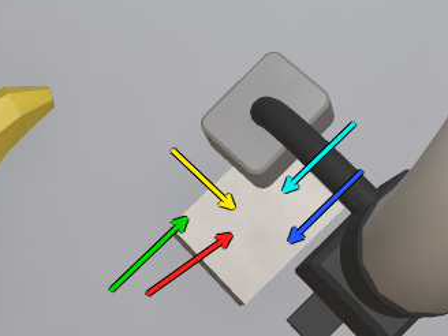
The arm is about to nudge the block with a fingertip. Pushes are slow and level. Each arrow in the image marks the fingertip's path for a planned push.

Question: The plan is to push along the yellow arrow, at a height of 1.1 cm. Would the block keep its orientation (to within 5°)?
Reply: Yes
